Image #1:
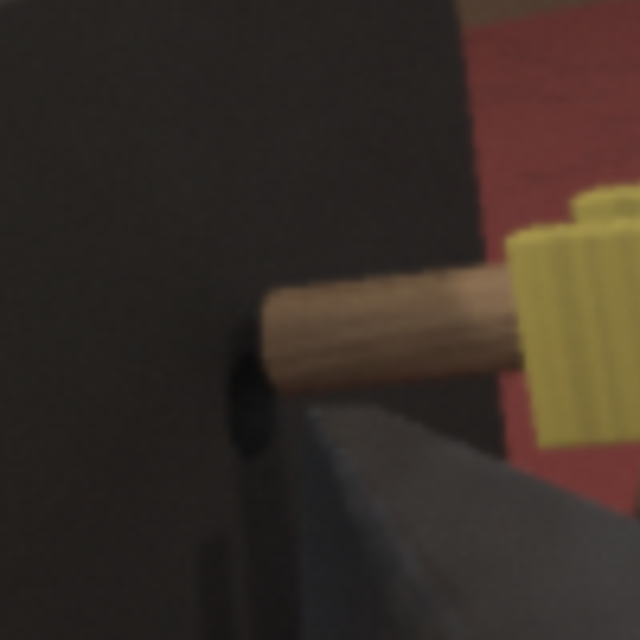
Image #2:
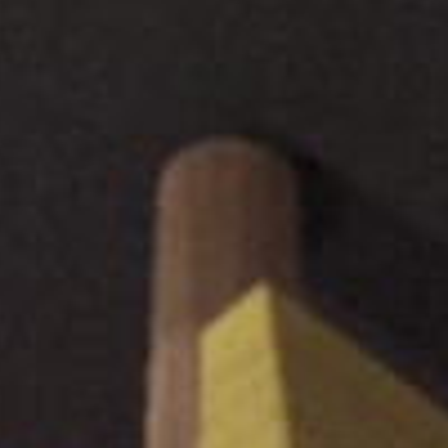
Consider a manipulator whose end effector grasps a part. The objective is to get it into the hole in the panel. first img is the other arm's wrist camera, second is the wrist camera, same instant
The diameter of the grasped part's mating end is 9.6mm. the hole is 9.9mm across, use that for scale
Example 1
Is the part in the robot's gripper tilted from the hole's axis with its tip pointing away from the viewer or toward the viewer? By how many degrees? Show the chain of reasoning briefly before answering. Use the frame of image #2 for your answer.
Tip at [228, 193]
10 mm back along its center line: [228, 290]
If it were straight, that would be at [225, 303]
The difference has a component of 12.5 px toward the viewer
At about 10.54 px/mm, that's 12.5 / 10.54 = 1.2 mm
Its back end leans asin(1.2 / 10) = 7° that way, so its tip points away from the viewer
Answer: away, 7°

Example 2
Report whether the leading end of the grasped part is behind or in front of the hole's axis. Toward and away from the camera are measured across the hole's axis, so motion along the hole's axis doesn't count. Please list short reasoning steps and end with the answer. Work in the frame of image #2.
Image #2: tip at [228, 193], hole at [280, 203]
Image #1: tip at [282, 342], hole at [251, 405]
Let g be the gap along the axis, d the offset away from image #2's camera, and s the offset to the right in image #2
s ≈ -3.6 mm
In image #2 it looks -0.6 mm out along the axis: 0.71 g + 0.7 d + 0.01 s = -0.6
In image #1 it looks 2.8 mm out along the axis: 0.89 g - 0.26 d + 0.38 s = 2.8
Solving: g = 3.4 mm, d = -4.3 mm
Answer: in front

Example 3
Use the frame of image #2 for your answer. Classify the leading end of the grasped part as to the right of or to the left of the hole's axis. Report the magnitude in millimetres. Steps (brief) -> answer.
Tip at [228, 193], hole at [280, 203]
Gap along the axis ≈ 3.4 mm
Pushed straight in, it lands at [229, 158]
Its miss has a component of 51.3 px to the left
Scale that way ≈ 14.06 px/mm
Offset = 51.3 / 14.06 = 3.6 mm
Answer: left, 3.6 mm
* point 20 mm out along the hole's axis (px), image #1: [453, 405]
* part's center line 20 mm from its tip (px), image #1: [492, 320]
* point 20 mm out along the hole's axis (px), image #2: [280, 430]
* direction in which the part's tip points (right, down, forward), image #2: [0.02, -0.46, 0.89]
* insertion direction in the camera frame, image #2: [0.04, -0.57, 0.82]
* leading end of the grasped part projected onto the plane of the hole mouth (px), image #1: [248, 343]
